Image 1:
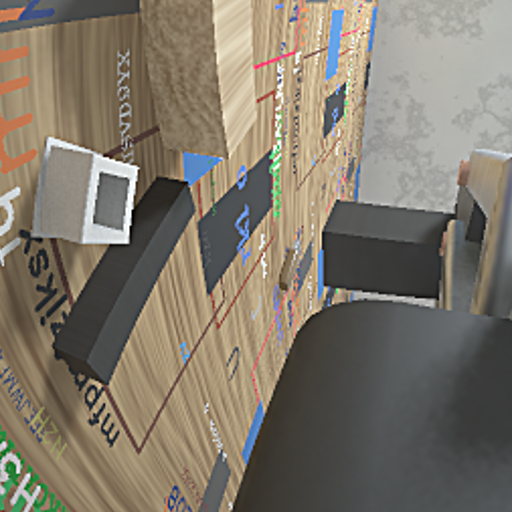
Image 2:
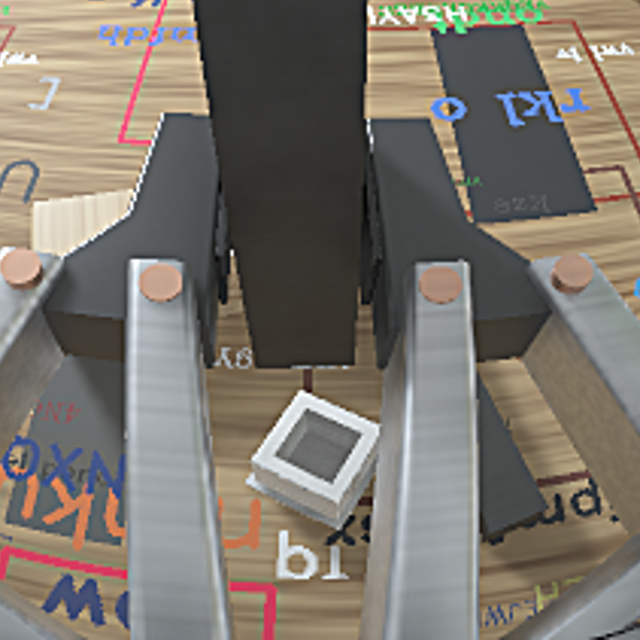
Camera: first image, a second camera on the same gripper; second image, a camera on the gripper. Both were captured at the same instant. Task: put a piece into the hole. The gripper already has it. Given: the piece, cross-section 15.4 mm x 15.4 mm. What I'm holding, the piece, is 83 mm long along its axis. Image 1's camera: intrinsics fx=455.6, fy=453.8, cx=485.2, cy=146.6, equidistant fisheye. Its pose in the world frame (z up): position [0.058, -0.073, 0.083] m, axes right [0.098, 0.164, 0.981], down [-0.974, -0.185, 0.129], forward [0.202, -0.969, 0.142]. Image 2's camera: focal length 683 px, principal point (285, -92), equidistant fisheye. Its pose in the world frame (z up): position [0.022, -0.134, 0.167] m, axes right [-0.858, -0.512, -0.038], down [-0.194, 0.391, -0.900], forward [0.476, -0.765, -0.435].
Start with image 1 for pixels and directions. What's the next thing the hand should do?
Twist the piece 31° clockwise, as seen from its back end. Move the piece 0.8 mm toward the bottom of the picture and 3.1 mm to the far side. Then slide it straight in.

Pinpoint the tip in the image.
(329, 242)

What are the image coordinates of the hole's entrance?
(111, 202)

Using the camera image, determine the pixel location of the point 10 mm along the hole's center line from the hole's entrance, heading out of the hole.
(137, 209)

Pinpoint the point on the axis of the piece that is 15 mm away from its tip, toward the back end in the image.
(390, 249)

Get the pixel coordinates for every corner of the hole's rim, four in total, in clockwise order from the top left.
(99, 171), (130, 178), (123, 231), (91, 229)

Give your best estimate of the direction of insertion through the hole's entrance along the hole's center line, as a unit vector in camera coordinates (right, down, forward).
[-0.98, -0.13, -0.14]

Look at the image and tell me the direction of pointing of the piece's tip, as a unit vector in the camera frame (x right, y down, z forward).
[-0.98, -0.12, -0.13]

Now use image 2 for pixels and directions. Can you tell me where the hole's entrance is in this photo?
(318, 445)

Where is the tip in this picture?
(304, 327)

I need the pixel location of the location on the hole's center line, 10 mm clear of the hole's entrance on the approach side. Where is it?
(318, 431)

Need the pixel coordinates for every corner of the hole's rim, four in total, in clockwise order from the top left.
(306, 407), (363, 433), (331, 484), (273, 455)

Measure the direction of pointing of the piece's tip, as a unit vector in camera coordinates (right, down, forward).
[0.05, 0.90, 0.44]

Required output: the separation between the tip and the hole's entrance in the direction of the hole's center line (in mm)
67.3

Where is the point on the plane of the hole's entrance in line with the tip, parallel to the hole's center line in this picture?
(309, 453)

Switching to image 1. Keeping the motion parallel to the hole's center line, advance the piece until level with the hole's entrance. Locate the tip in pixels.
(106, 198)
